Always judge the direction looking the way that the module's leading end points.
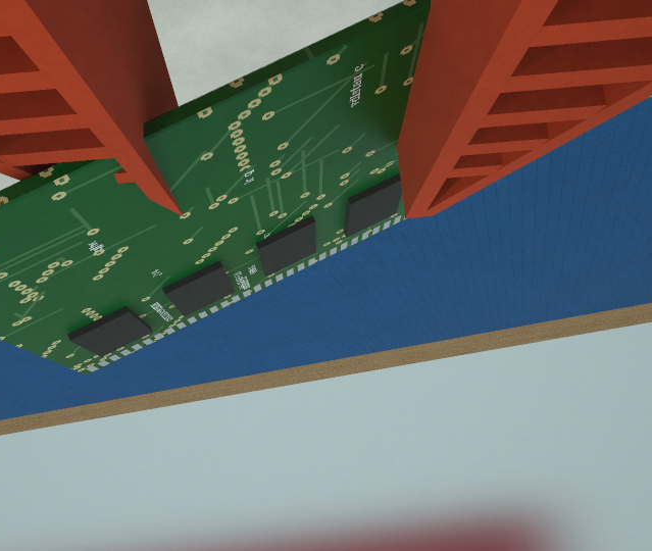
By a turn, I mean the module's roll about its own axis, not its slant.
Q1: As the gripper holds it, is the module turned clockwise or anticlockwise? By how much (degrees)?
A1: 23° anticlockwise
